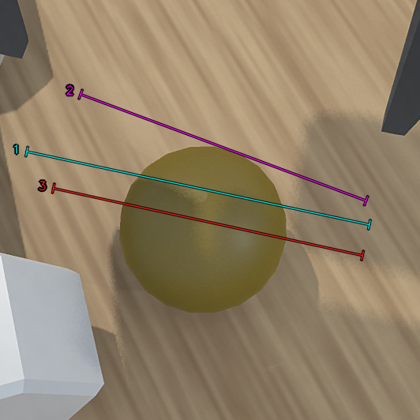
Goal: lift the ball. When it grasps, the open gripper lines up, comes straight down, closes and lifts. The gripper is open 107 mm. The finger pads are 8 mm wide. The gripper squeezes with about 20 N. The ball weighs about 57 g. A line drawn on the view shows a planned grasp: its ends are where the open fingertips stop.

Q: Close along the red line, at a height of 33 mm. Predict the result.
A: It's held firmly, and lifts cleanly.
